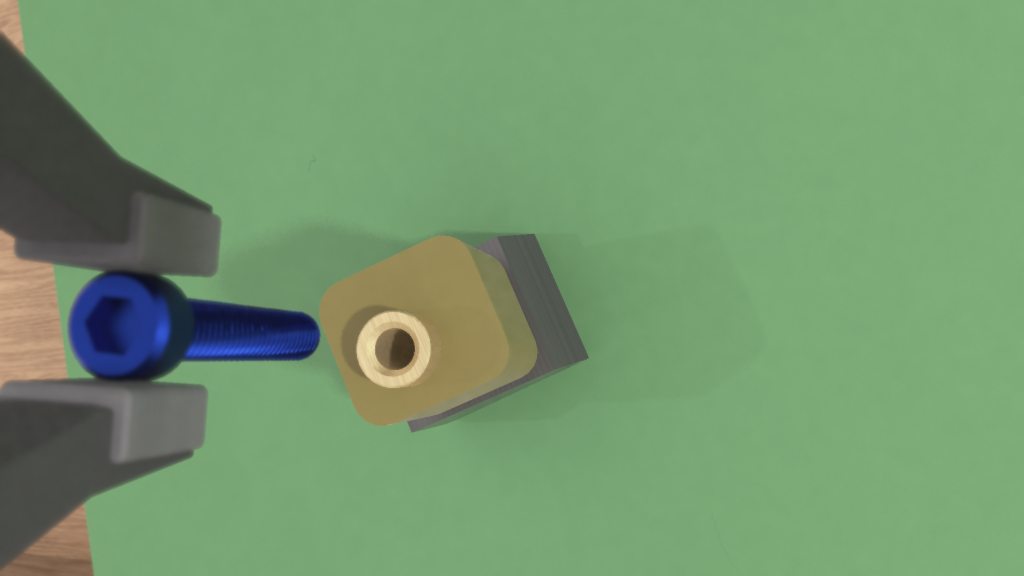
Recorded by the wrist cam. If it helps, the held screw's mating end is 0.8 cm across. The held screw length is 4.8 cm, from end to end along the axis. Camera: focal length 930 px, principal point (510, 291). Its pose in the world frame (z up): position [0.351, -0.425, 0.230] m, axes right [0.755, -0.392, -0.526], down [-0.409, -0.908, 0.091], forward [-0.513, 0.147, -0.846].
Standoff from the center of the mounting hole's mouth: 57 mm

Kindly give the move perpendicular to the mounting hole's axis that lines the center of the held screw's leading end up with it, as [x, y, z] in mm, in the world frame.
[-3.5, 0.2, 1.5]
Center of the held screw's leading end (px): (298, 336)

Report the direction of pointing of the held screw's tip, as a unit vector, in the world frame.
[-0.38, 0.00, -0.92]
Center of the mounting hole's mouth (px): (392, 349)

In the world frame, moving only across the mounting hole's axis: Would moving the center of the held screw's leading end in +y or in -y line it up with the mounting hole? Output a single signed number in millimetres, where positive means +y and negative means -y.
0
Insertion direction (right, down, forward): [0.20, 0.07, 0.98]
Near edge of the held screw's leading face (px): (320, 337)
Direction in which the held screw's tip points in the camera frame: [0.20, 0.07, 0.98]
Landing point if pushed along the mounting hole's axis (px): (408, 342)

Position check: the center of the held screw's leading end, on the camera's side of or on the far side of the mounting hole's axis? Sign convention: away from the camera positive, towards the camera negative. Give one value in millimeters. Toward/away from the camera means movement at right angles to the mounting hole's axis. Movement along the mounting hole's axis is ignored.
-3

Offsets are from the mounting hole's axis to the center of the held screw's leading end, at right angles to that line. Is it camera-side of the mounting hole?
Yes.
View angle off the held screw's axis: 24 degrees
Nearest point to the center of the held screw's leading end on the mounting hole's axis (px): (277, 344)
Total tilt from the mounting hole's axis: 0 degrees
